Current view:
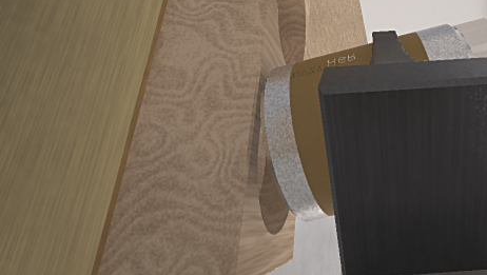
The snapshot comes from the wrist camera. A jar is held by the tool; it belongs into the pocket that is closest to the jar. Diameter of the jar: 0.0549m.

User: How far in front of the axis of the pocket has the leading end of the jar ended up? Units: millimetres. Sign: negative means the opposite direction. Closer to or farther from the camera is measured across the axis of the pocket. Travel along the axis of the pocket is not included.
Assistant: 16.6
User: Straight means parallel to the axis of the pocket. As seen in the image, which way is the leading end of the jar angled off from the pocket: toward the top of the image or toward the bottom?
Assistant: bottom
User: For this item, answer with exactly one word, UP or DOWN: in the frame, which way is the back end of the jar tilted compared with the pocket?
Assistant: UP
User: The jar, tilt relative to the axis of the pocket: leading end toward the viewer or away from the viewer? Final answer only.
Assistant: Away
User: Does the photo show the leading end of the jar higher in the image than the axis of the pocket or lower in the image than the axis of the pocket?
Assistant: Higher
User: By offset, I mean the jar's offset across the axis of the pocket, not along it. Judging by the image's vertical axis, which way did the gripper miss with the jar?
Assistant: Up
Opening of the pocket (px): [282, 152]
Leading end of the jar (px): [291, 142]
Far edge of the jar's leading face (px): [310, 141]
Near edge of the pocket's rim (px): [257, 153]
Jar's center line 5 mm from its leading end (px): [304, 138]
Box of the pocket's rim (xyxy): [257, 77, 297, 234]
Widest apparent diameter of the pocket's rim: 157 px
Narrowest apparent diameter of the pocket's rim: 39 px
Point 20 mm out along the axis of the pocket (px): [331, 151]
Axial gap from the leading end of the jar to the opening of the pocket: 7.4 mm
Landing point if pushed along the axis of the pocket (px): [270, 142]
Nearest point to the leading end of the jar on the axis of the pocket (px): [300, 151]
